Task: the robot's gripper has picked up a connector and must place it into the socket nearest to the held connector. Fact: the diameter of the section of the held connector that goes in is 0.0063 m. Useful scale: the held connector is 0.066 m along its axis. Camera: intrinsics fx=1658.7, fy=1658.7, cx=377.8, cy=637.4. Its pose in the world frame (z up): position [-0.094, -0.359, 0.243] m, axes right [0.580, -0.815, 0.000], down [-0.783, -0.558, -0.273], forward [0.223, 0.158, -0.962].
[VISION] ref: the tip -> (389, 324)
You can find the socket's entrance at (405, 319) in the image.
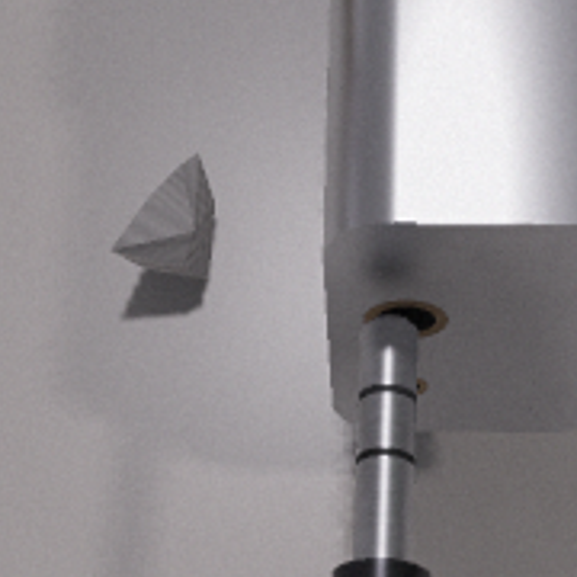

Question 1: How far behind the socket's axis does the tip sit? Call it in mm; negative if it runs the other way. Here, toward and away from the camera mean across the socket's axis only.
-4.7

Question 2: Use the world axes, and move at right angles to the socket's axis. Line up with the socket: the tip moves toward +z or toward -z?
-z

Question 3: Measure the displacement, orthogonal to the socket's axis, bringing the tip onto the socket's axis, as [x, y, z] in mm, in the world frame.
[1.0, -1.5, -4.7]

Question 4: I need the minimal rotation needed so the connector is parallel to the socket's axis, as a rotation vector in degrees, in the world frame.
[2, -2, 1]

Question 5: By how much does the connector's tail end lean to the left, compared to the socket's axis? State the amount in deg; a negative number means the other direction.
1

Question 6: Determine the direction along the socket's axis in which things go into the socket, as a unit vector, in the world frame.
[0.82, 0.57, 0.00]

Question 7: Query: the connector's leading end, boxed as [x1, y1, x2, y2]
[370, 314, 409, 334]

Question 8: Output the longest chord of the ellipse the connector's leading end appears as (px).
40 px

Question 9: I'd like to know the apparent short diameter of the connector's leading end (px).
20 px

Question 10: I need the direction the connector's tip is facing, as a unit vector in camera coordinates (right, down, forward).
[0.03, -0.95, 0.32]

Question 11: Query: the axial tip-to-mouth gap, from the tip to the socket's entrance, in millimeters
3.0 mm

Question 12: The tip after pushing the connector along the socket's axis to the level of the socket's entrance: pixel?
(390, 300)
